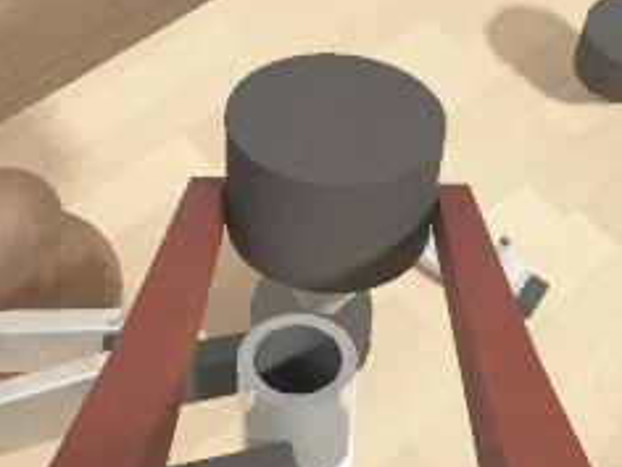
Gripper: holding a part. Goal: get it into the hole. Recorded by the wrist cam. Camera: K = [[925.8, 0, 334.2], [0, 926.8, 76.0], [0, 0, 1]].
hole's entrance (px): (297, 358)
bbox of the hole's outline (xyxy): [253, 324, 342, 394]
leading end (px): (322, 297)

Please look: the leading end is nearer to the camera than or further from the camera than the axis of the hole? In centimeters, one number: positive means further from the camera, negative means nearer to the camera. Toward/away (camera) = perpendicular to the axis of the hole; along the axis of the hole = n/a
0.51

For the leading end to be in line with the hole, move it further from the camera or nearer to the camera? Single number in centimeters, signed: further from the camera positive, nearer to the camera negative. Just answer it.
-0.51
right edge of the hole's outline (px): (342, 359)
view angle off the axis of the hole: 42°

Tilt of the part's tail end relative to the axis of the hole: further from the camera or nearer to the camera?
nearer
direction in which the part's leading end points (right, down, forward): [-0.06, 0.83, 0.56]
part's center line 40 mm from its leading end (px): (333, 149)

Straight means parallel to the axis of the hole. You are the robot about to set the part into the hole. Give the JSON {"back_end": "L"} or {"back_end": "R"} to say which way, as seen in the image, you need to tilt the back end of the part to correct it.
{"back_end": "L"}

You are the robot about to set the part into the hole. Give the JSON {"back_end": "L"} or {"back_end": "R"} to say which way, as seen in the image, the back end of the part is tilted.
{"back_end": "R"}
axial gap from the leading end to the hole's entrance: 1.28 cm
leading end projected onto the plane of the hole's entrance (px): (321, 340)
